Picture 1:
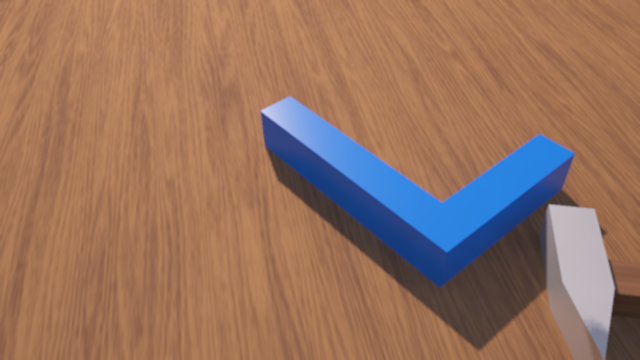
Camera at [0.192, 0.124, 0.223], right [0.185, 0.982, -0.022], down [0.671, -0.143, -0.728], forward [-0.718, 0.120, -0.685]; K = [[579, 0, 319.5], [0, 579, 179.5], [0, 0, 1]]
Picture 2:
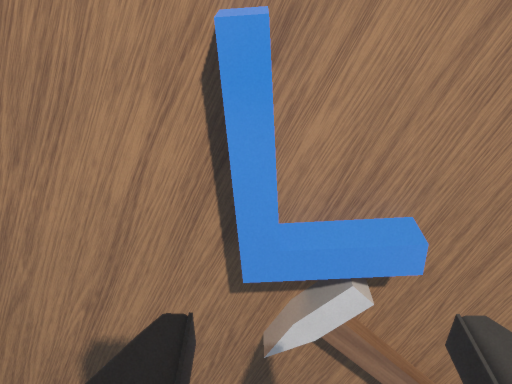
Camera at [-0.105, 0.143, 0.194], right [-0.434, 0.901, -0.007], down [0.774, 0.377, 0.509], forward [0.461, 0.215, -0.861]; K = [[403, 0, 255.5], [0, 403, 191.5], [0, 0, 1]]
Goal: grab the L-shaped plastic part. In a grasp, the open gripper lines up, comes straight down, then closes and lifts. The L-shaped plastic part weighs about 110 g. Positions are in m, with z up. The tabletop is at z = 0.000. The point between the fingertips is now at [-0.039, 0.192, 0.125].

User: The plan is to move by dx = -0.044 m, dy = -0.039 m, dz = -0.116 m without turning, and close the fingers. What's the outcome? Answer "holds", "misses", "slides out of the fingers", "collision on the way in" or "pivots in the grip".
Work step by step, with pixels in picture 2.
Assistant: Open fingertips: [185, 19] and [334, 20]
Their height above the table: 0.008 m
Way in: clear.
The fingers overlap it by 0.017 m from their tips.
Width at the pads: 0.021 m
Once gripped, the pads press on it head-on.
Weight: about 110 g
Center of mass: [290, 195], 0.089 m horizontally from the middle of where it's gripped
The pads can hold that.
Answer: holds

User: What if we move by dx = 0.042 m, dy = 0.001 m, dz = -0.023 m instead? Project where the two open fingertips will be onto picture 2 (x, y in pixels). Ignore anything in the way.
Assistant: [162, 350] and [345, 351]

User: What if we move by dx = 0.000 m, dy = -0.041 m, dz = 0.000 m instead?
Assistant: [29, 274] and [308, 275]
